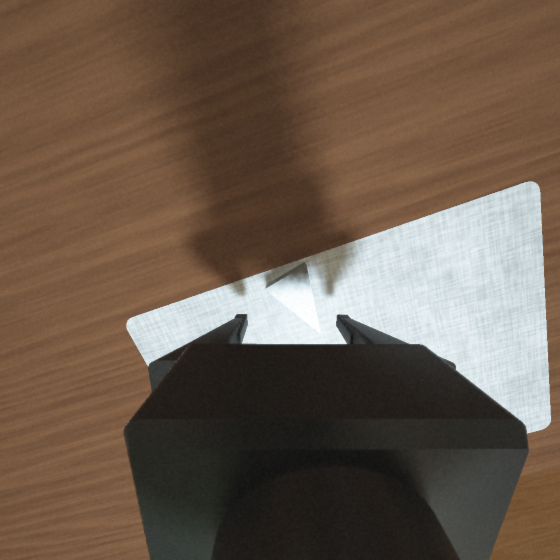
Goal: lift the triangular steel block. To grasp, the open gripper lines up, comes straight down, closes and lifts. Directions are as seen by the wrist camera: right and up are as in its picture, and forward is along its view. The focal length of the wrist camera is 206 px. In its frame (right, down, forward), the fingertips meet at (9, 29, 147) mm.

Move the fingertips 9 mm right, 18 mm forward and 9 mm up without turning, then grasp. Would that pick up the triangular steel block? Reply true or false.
true

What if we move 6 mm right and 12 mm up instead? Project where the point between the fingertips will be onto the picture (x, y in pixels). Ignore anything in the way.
(300, 303)

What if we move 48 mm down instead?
(292, 387)
